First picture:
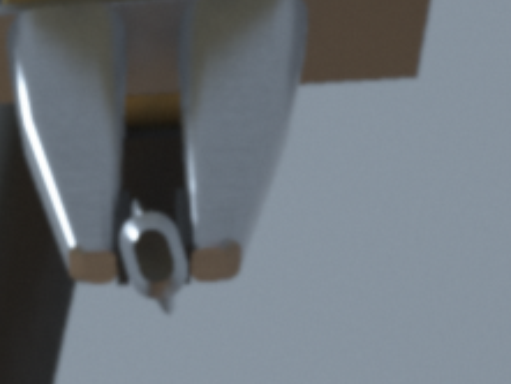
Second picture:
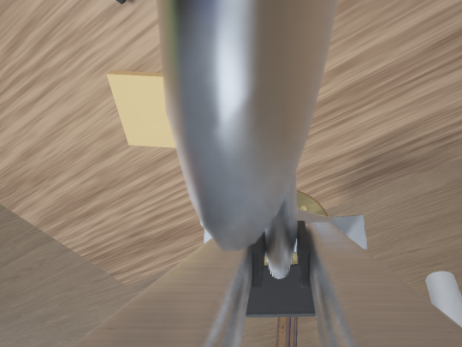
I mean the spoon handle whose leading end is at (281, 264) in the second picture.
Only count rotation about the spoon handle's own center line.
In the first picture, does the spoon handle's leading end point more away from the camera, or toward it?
toward

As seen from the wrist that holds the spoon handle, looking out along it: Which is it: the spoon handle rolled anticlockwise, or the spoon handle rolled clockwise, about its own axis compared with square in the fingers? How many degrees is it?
clockwise, 16.1°

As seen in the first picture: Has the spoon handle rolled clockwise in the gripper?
no
